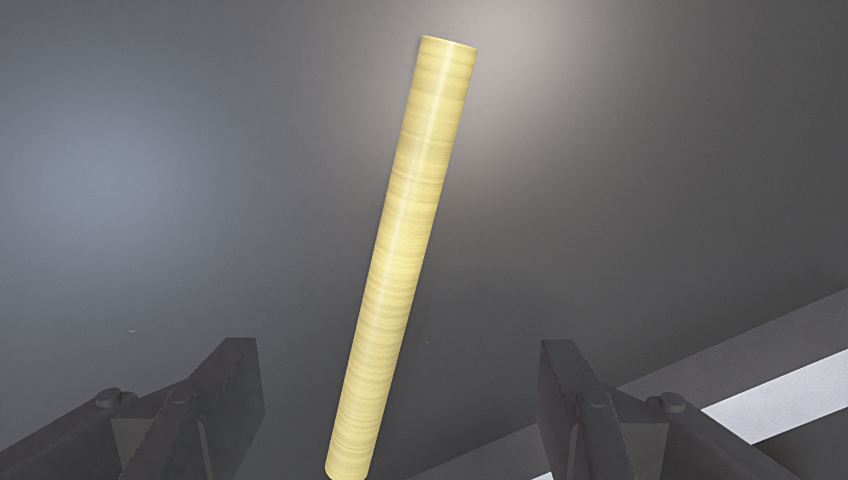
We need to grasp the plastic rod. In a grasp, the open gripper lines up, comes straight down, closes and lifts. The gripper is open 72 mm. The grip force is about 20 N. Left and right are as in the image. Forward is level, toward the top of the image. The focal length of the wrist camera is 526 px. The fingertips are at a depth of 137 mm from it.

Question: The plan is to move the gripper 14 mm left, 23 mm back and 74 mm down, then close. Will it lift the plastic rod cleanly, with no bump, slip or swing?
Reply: Yes.
